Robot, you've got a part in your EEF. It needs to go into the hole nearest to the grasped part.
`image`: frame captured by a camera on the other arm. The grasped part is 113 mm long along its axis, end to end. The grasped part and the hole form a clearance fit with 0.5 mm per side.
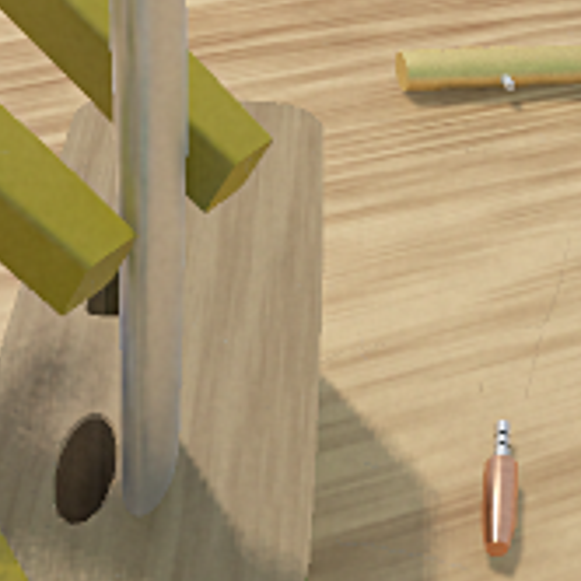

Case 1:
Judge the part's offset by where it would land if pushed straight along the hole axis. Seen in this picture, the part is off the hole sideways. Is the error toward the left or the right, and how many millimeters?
Toward the right, 10.2 mm
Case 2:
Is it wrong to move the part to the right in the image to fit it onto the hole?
Yes
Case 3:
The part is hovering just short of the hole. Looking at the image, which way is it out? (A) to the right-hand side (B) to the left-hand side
A
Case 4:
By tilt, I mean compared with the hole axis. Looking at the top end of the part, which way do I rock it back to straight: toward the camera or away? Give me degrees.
Away from the camera, 4.4°
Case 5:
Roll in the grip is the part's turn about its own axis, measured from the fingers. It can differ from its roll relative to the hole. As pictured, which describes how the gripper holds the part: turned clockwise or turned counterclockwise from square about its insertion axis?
It's held turned counterclockwise from square.
